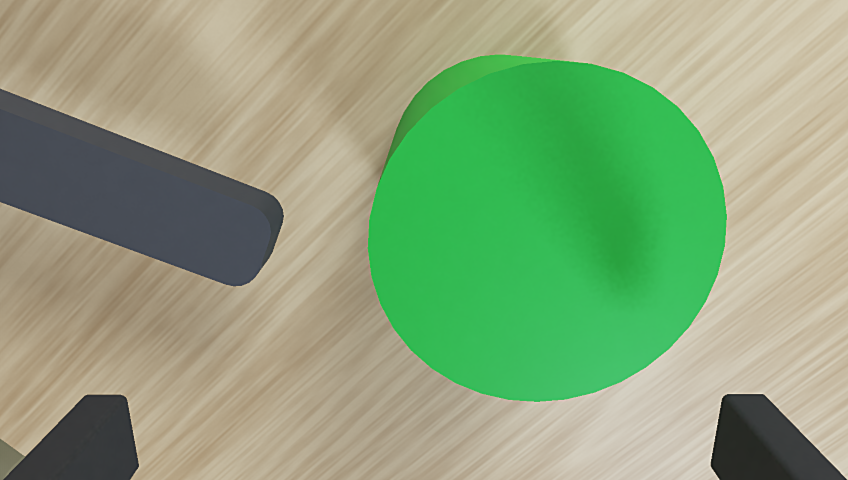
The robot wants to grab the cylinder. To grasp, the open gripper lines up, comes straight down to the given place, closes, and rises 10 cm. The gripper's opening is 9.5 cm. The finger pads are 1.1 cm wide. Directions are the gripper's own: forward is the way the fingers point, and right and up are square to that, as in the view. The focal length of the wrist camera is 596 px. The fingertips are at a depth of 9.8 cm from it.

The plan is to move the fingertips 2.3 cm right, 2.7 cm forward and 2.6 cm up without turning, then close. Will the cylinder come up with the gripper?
Yes.

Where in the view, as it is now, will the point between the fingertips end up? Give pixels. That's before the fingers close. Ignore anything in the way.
[542, 230]

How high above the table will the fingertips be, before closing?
7.4 cm

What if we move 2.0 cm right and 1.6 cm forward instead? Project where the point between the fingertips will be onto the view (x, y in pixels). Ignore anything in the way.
[527, 377]

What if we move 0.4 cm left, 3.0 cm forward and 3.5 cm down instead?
[408, 478]

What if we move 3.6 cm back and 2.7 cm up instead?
[424, 421]
